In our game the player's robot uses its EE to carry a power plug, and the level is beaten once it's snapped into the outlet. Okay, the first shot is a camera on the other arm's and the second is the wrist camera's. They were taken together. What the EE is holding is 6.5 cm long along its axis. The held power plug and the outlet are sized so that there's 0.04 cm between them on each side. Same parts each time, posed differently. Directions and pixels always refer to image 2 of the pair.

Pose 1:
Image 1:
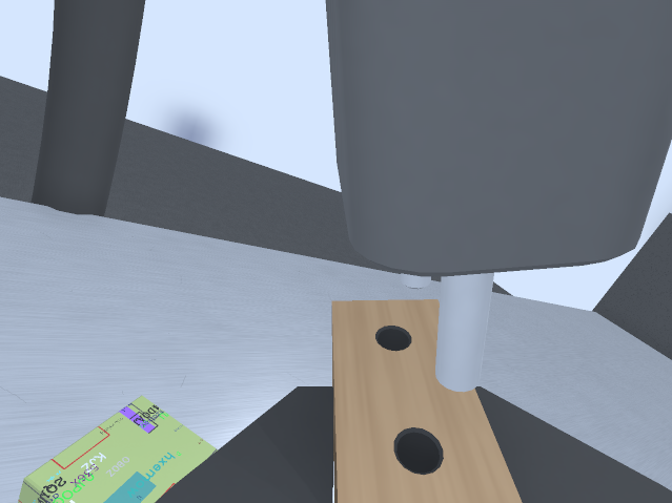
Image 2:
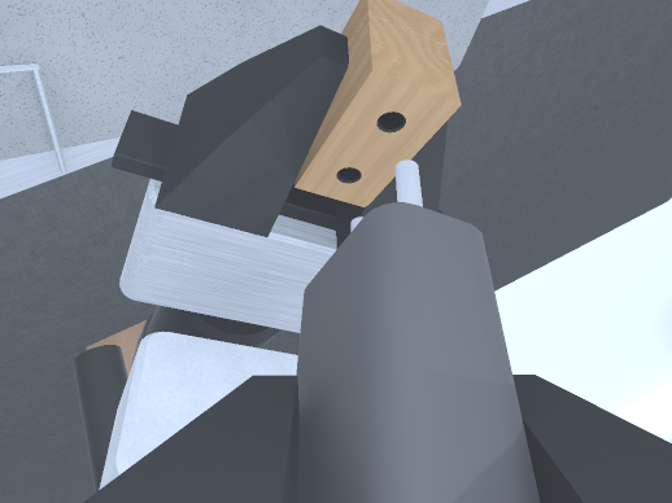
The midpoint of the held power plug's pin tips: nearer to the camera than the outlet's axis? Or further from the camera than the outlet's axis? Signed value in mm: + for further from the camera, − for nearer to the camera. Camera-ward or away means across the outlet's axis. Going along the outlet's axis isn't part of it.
+1.3
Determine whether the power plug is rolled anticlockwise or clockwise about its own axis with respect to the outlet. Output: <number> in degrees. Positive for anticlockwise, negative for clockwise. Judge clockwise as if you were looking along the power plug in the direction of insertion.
+1
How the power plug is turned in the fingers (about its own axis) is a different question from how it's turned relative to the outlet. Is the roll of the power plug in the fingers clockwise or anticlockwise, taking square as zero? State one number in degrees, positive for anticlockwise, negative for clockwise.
-24
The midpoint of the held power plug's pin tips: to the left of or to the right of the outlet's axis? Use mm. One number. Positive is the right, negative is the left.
+2.2
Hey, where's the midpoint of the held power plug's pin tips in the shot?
(382, 195)

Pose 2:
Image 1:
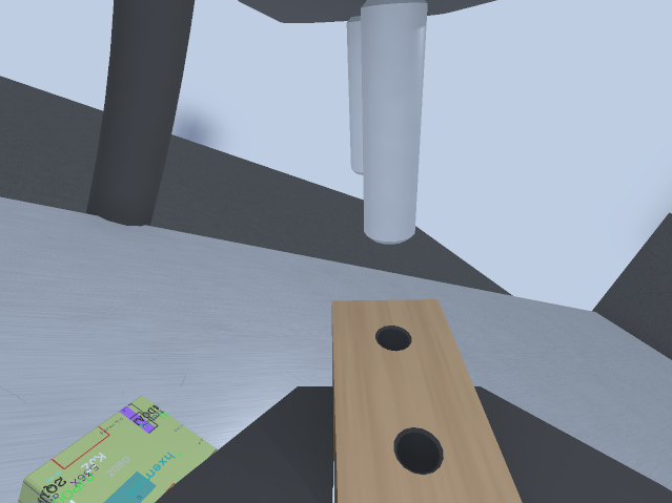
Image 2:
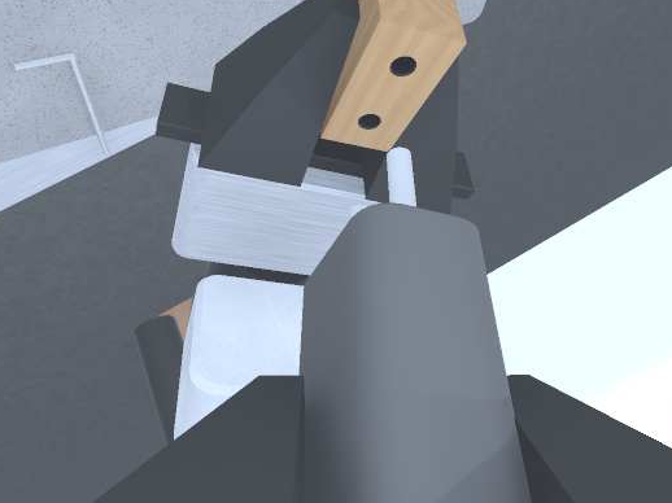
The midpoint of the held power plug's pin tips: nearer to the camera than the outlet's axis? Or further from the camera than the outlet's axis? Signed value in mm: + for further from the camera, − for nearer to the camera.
-4.5
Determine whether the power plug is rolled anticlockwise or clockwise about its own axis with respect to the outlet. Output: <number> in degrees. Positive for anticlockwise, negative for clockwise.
0
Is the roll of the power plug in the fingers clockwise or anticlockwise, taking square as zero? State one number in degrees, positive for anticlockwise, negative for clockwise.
-19
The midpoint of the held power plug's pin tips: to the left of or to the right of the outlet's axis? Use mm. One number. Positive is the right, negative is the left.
-3.5
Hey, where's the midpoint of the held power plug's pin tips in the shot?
(377, 182)
